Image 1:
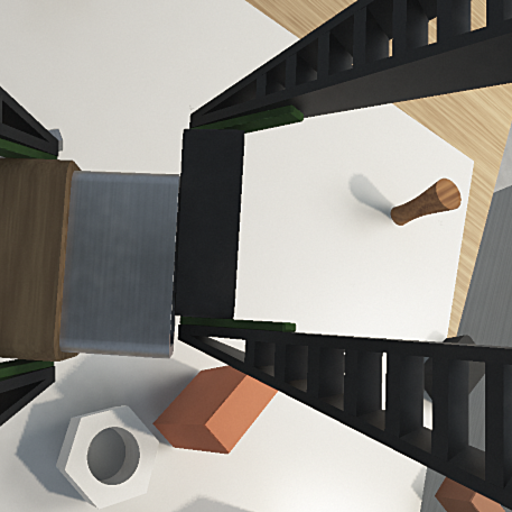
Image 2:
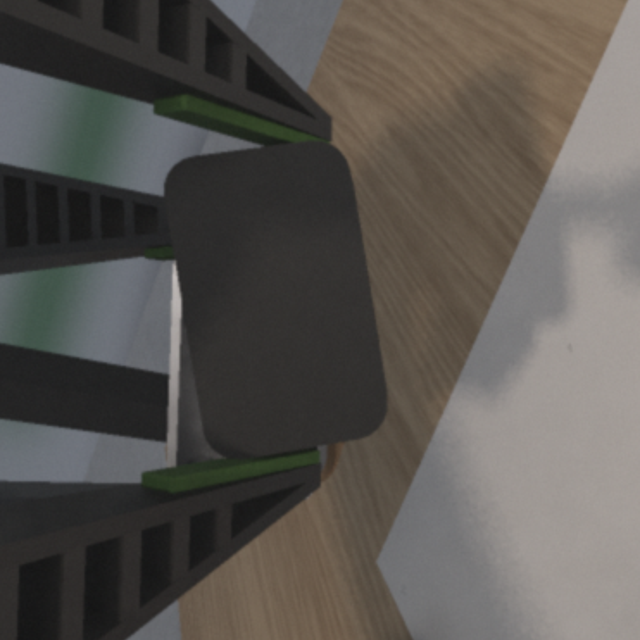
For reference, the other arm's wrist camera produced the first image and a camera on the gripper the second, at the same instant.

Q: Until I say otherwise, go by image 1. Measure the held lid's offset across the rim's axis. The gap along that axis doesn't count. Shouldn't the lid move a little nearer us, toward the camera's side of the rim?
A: Yes
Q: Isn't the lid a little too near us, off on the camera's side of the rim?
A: No
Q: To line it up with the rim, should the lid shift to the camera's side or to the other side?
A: the camera's side
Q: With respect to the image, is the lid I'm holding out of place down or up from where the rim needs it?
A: up
